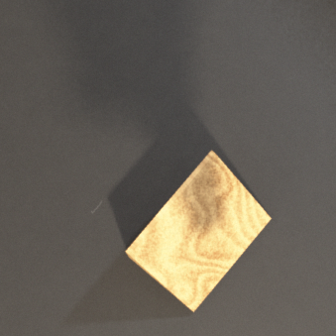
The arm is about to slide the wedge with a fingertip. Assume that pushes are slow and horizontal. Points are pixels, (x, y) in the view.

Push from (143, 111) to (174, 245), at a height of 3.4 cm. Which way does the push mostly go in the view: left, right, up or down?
down

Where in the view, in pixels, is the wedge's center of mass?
(191, 227)

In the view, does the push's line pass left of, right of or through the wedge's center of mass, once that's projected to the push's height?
Left of it

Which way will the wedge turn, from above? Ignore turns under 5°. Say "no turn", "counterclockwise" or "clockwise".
counterclockwise
